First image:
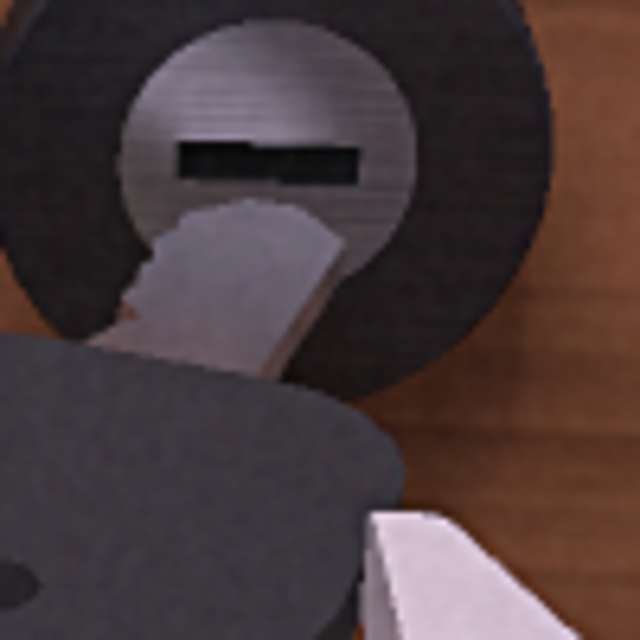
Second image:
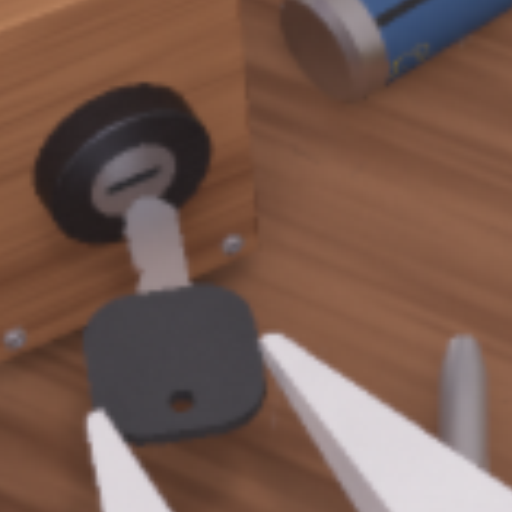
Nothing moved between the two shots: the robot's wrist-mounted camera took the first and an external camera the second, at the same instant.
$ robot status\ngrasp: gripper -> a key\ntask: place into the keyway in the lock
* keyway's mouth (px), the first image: (267, 163)
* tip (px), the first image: (272, 220)
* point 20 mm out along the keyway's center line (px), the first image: (287, 327)
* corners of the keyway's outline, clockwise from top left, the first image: (177, 139), (361, 146), (357, 187), (174, 180)
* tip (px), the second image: (145, 201)
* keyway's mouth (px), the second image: (133, 180)
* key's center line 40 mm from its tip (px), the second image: (181, 405)
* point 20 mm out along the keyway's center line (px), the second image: (190, 263)
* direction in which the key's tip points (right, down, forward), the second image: [-0.18, -0.75, 0.63]
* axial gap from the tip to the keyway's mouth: 3.7 mm
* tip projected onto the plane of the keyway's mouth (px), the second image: (135, 186)
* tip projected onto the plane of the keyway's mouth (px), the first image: (269, 192)
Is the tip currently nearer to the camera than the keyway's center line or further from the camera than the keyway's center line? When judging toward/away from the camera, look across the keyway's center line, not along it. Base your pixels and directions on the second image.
further
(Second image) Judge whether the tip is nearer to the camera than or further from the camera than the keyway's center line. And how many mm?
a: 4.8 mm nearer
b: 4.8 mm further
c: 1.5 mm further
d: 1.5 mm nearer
c
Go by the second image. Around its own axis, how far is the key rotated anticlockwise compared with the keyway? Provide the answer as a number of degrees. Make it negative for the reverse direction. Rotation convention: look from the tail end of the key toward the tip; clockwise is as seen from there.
0
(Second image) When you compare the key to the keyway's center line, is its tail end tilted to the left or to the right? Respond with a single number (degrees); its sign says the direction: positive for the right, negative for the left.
-18
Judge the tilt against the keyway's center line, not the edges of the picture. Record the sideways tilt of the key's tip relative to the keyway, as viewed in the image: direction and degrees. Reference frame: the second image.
Right, 18°
